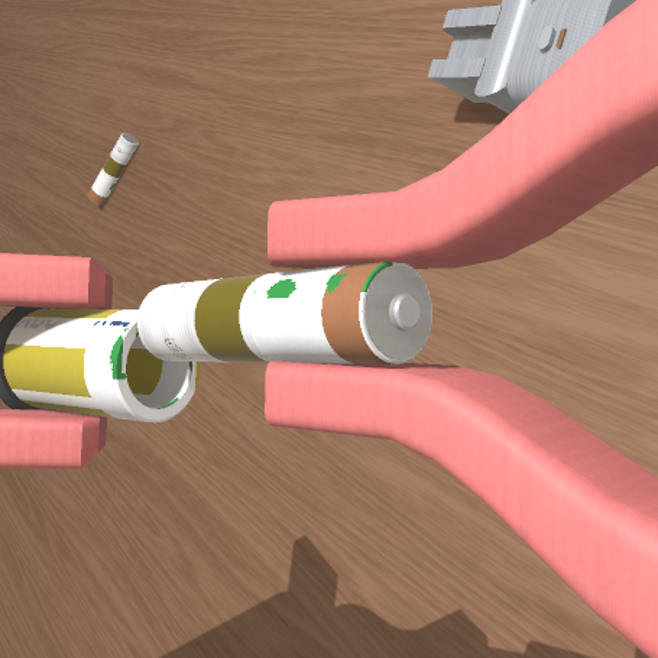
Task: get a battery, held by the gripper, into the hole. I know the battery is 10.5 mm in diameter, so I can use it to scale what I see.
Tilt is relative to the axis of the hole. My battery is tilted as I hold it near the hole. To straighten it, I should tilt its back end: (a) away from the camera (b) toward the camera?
a
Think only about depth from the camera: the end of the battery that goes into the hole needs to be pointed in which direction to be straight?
Toward the camera
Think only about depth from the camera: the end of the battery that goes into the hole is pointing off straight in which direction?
Away from the camera
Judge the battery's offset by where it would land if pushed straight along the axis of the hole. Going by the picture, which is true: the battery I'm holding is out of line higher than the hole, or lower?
higher
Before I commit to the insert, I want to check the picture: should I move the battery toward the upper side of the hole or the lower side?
Move it toward the lower side in the picture.
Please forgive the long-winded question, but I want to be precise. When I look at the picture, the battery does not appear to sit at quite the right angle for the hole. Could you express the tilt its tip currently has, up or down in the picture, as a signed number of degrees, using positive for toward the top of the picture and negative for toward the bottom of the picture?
-2°
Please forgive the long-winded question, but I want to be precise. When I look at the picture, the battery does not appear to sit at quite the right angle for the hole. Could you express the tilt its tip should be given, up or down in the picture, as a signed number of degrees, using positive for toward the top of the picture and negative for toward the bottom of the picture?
+2°
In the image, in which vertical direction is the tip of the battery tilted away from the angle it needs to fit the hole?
Down
